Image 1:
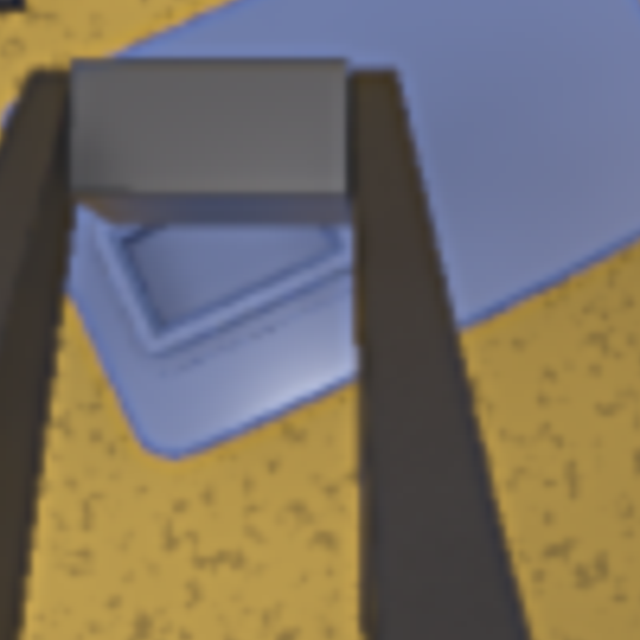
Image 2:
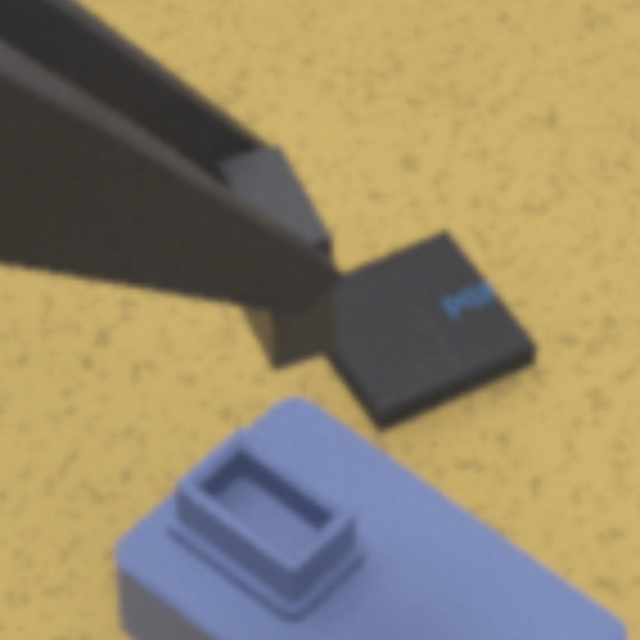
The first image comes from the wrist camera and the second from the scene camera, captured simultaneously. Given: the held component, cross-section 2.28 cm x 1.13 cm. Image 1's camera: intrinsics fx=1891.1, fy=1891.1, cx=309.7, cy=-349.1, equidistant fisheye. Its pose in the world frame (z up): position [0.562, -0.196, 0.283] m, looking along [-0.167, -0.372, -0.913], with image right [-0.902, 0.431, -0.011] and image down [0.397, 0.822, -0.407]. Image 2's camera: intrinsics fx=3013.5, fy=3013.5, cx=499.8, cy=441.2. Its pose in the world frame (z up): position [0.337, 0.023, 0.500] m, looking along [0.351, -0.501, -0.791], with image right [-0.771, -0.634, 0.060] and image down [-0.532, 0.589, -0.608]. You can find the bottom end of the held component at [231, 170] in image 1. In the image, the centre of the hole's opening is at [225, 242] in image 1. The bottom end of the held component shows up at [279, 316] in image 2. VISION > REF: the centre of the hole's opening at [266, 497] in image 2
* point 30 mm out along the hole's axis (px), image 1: [210, 213]
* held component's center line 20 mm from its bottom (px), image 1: [216, 143]
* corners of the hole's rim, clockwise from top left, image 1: [118, 237], [290, 159], [332, 245], [159, 325]
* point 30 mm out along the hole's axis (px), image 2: [265, 397]
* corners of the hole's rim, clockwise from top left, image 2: [197, 482], [241, 443], [335, 511], [291, 551]
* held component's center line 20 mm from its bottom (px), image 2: [275, 239]
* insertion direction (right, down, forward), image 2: [-0.06, 0.61, 0.79]
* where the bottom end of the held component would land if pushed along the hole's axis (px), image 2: [278, 509]
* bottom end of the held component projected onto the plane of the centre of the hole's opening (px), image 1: [254, 234]
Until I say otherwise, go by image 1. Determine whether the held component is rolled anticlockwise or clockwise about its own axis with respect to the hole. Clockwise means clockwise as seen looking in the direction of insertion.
clockwise
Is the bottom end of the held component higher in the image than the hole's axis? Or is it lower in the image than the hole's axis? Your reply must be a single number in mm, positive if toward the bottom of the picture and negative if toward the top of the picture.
-1
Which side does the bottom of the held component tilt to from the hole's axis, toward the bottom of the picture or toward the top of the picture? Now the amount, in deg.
2° up
